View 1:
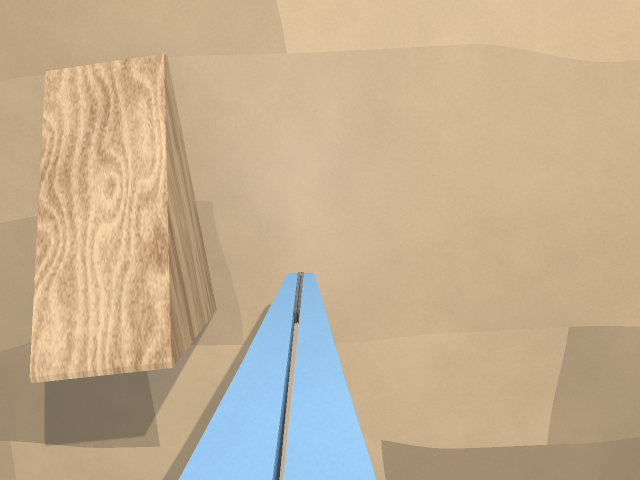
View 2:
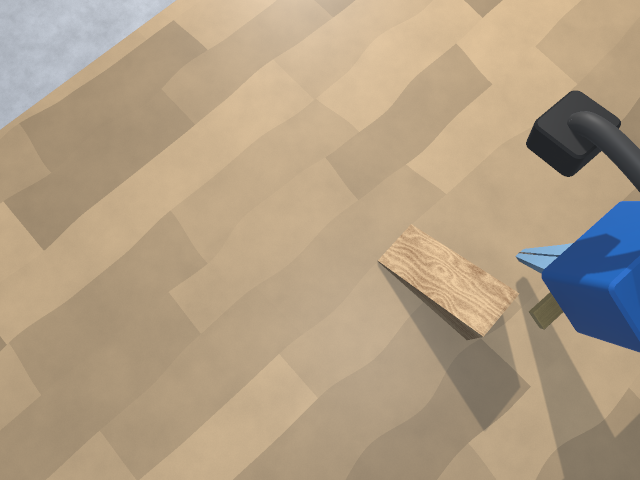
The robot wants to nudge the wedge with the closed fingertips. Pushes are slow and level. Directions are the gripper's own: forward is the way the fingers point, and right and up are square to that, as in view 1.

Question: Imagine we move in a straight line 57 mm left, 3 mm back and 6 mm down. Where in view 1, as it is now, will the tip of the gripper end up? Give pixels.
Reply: (152, 293)

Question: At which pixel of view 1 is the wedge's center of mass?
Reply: (126, 242)

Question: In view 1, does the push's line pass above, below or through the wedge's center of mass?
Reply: Below it

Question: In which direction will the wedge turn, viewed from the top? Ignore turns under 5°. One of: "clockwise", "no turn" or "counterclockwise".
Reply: clockwise
